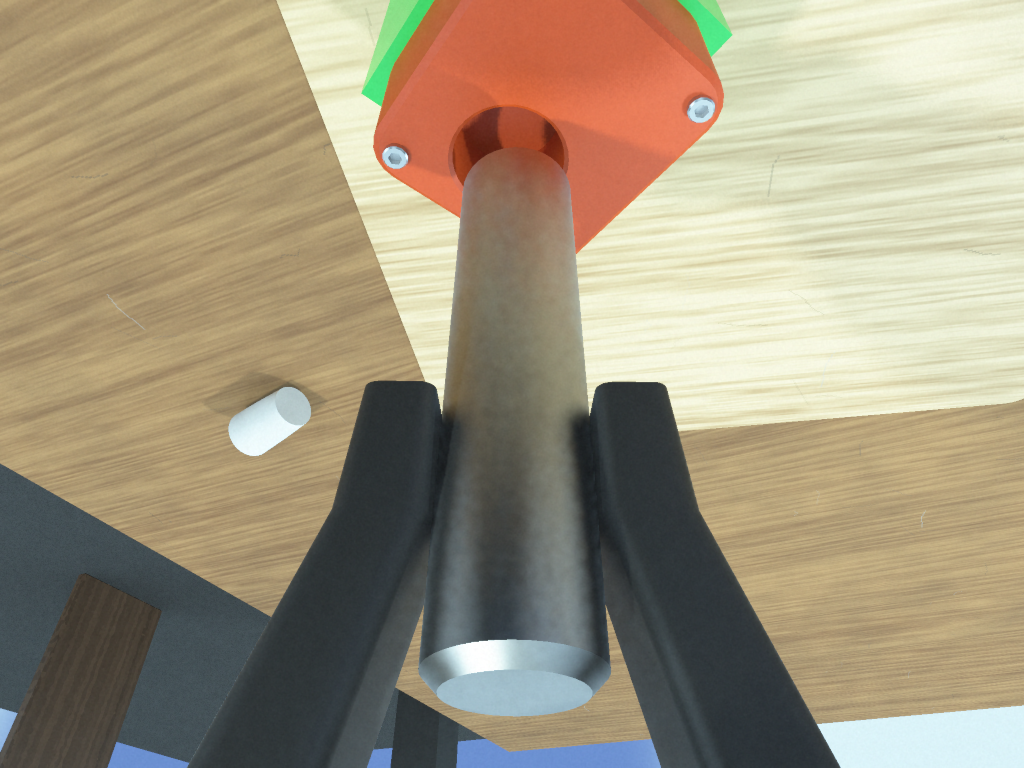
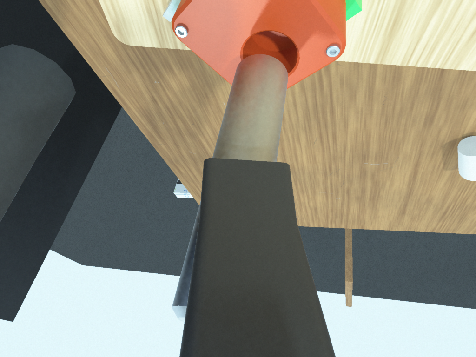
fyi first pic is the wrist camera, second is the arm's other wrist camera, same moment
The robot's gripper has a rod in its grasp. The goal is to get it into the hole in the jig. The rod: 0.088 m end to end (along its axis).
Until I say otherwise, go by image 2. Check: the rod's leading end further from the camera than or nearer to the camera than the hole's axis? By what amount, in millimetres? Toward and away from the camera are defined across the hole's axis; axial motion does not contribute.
2 mm nearer

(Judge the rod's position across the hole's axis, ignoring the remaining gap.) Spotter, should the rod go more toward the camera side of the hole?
No
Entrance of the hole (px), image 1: [508, 162]
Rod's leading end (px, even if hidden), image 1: [516, 190]
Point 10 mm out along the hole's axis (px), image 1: [507, 191]
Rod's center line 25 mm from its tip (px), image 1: [516, 280]
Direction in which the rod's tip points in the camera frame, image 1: [0.01, -0.76, 0.65]
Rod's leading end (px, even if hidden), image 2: [262, 73]
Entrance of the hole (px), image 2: [269, 57]
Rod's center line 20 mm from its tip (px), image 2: [254, 112]
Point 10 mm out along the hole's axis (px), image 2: [266, 74]
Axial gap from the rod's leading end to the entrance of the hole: 12 mm
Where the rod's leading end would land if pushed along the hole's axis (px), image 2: [266, 53]
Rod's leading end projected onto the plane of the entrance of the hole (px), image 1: [516, 155]
